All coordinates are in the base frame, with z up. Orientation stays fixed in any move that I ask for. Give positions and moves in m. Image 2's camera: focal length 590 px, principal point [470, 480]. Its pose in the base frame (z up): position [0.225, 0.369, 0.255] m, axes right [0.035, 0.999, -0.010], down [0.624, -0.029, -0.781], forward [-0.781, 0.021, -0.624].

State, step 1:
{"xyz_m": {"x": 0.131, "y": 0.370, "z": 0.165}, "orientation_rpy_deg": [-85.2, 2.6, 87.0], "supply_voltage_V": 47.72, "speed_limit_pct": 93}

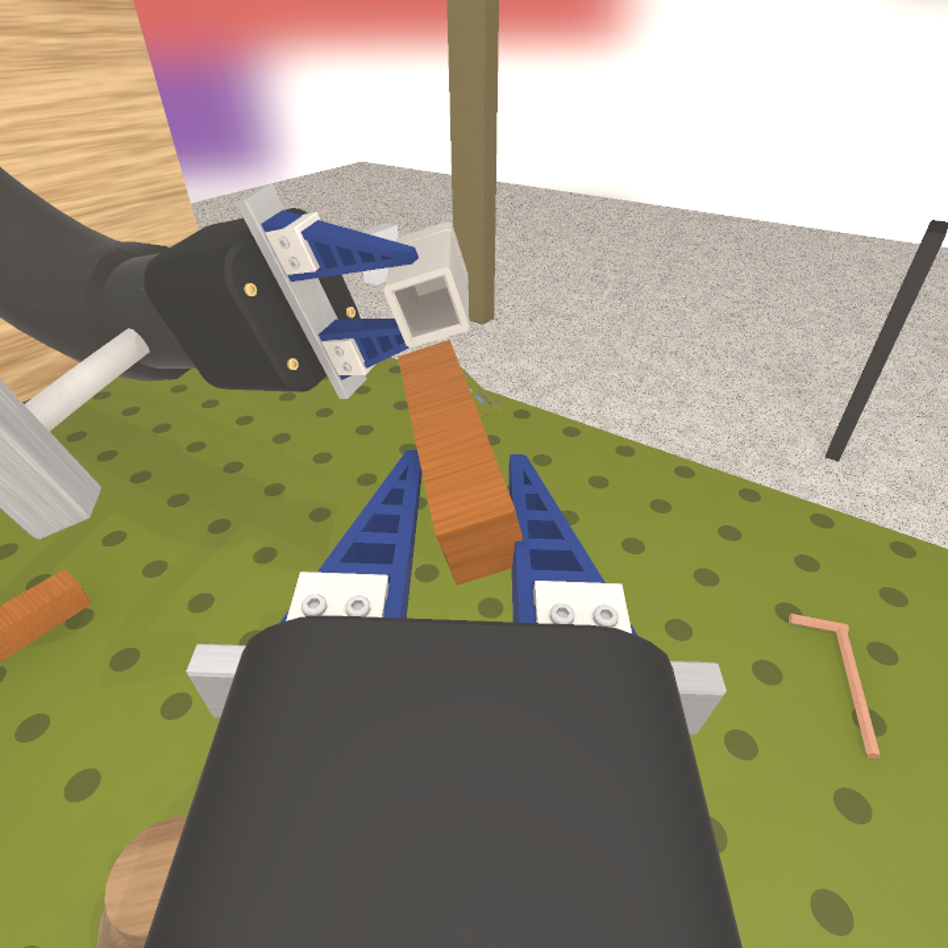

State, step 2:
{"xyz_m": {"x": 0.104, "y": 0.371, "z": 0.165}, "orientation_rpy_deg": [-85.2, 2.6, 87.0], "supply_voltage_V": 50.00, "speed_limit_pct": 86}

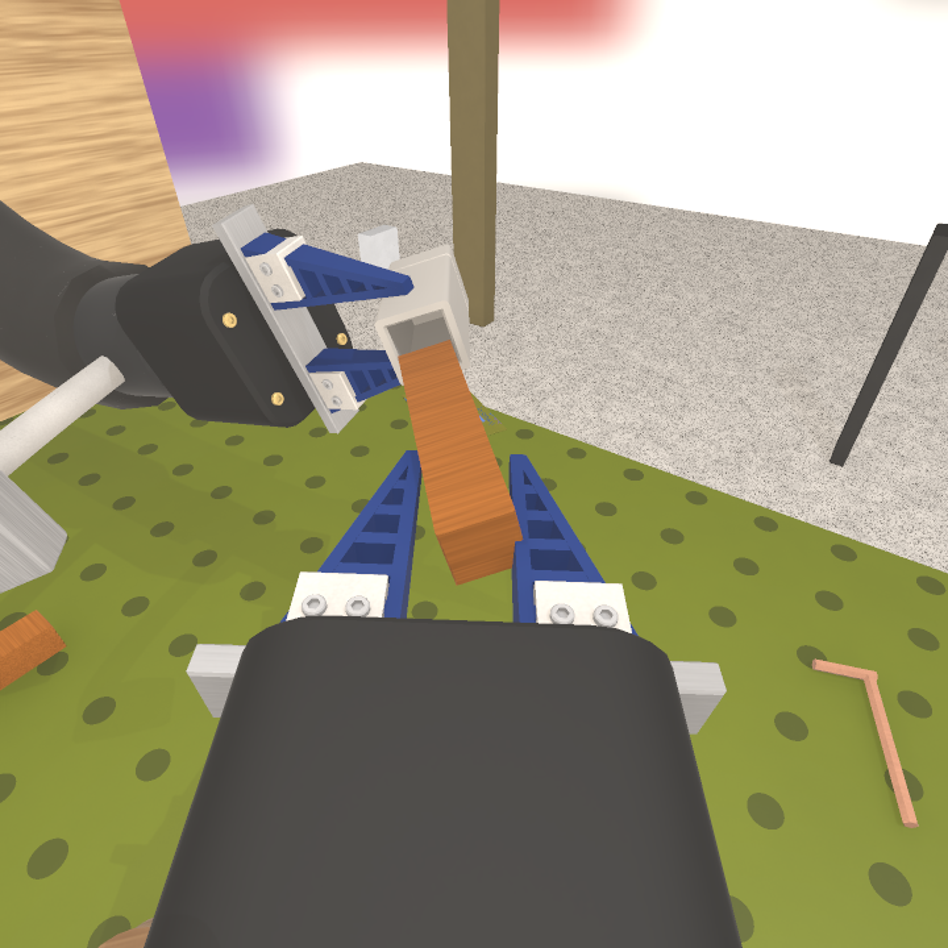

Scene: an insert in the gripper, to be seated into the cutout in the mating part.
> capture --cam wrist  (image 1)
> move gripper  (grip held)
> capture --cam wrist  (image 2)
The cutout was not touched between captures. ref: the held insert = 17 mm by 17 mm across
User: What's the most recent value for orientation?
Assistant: [-85.2, 2.6, 87.0]

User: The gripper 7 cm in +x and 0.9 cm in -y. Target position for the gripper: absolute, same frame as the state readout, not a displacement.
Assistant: {"x": 0.174, "y": 0.362, "z": 0.165}
